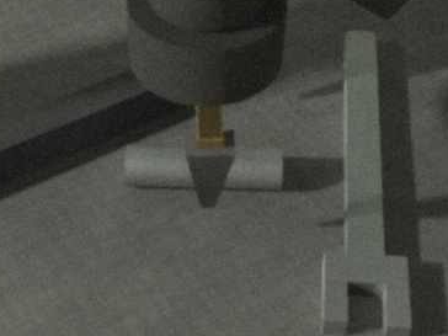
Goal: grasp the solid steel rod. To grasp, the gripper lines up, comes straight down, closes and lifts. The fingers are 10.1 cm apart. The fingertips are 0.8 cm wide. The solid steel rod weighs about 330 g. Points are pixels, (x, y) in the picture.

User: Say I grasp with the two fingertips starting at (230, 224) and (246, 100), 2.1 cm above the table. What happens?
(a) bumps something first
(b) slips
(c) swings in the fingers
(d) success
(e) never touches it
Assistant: b
